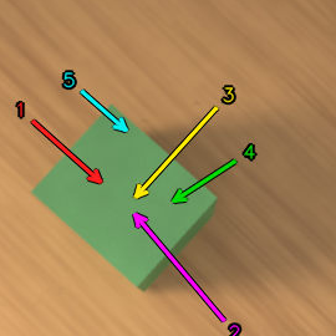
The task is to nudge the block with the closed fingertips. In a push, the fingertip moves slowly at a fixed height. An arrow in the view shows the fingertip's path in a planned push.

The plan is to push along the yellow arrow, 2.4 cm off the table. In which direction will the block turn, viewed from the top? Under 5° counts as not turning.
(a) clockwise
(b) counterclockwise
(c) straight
c
